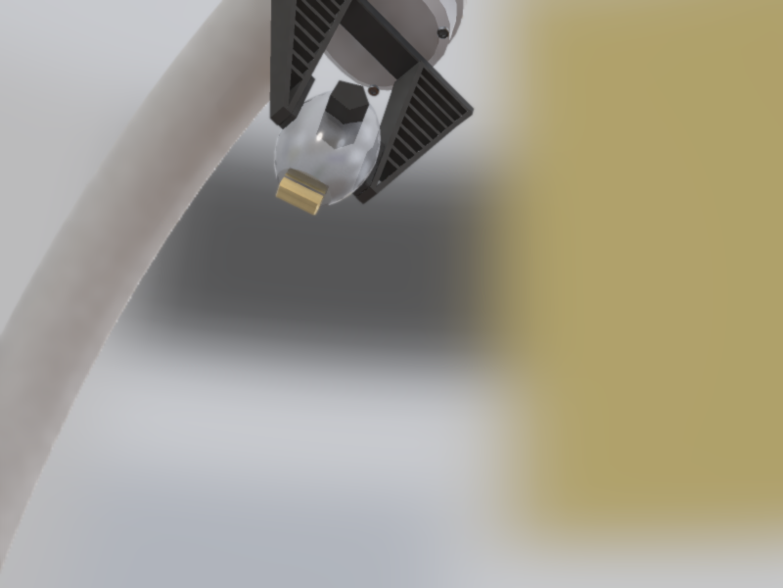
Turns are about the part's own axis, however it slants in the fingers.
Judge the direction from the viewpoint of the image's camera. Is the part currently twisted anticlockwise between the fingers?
Yes

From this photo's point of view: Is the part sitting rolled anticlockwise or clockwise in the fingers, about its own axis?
Anticlockwise
